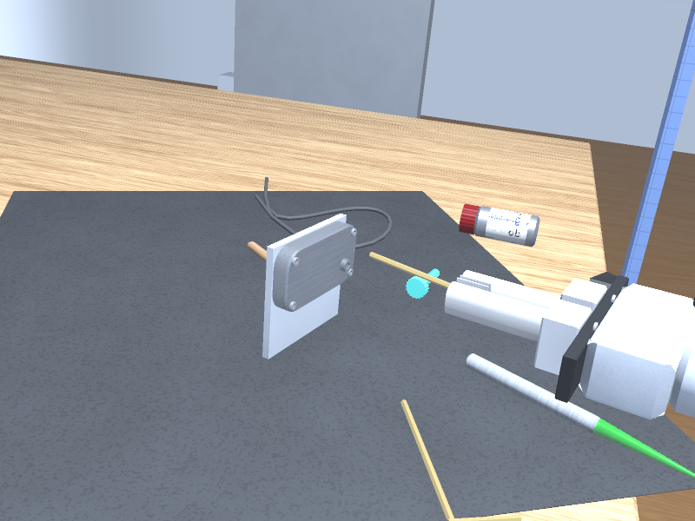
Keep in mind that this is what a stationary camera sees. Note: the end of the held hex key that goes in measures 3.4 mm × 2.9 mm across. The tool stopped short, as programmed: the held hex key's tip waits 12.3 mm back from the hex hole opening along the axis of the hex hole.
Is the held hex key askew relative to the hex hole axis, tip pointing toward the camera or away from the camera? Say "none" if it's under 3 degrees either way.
none
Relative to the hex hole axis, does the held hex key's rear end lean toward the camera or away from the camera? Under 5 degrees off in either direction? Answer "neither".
neither
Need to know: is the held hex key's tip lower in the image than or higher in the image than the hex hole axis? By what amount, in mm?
10 mm higher
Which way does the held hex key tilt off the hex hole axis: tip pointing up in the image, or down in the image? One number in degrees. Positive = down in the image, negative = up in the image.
-4
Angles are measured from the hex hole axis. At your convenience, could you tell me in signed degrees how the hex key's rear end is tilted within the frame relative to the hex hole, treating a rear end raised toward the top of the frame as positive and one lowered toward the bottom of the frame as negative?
-4°
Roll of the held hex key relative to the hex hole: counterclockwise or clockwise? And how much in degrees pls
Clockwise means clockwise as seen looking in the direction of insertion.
Unclear from this view: probably between 57 degrees clockwise and 20 degrees counterclockwise. I'd look again from closer, or from another side.
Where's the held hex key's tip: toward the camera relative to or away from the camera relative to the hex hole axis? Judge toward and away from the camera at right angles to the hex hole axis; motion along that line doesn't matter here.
toward
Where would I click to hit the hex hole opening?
(348, 266)
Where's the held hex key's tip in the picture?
(370, 254)
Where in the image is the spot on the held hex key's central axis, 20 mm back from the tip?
(401, 266)
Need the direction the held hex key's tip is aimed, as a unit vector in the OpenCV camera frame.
[-0.83, -0.34, 0.43]
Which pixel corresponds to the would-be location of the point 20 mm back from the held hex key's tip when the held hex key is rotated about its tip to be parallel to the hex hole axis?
(401, 264)
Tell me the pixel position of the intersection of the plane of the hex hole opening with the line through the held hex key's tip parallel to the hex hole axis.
(351, 248)
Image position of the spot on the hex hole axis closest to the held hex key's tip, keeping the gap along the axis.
(366, 272)
